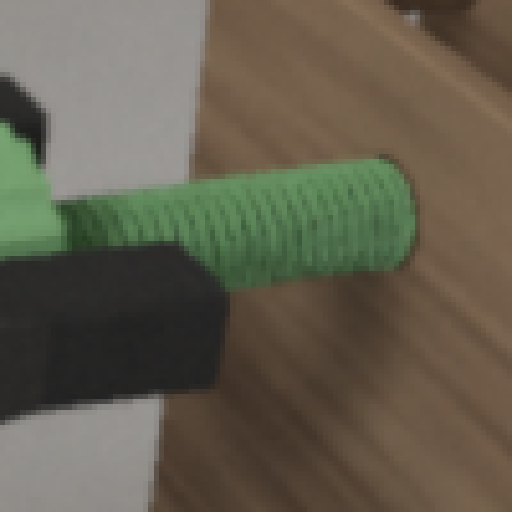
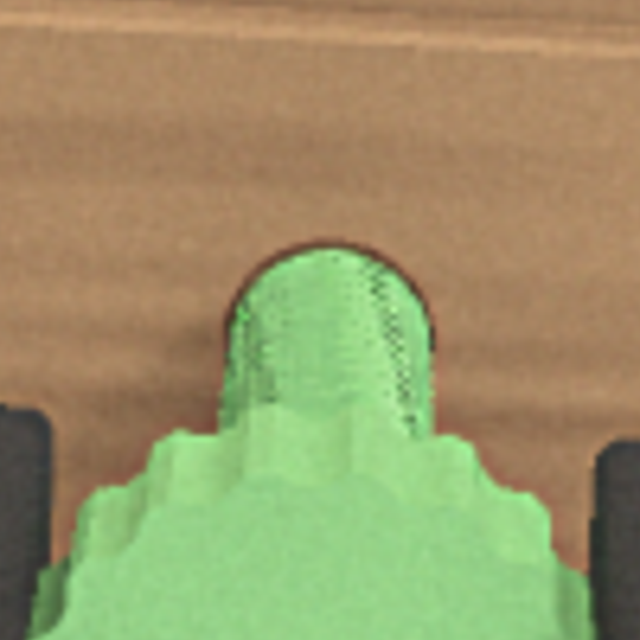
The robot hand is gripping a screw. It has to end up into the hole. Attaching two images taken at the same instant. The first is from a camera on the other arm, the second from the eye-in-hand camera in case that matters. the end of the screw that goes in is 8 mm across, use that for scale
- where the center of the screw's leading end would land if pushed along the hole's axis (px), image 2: (329, 340)
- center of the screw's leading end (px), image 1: (386, 212)
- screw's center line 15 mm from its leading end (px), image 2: (321, 500)
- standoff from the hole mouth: 0 mm
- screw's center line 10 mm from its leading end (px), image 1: (263, 229)
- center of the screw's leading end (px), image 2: (329, 342)
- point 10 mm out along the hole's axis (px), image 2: (323, 443)
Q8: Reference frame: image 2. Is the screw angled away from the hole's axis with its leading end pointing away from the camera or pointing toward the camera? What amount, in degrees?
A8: 0 degrees
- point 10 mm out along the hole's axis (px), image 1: (265, 228)
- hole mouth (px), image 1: (388, 212)
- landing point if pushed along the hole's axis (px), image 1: (388, 212)
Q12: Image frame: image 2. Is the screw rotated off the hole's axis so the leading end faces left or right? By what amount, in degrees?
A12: 0 degrees
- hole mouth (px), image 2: (328, 341)
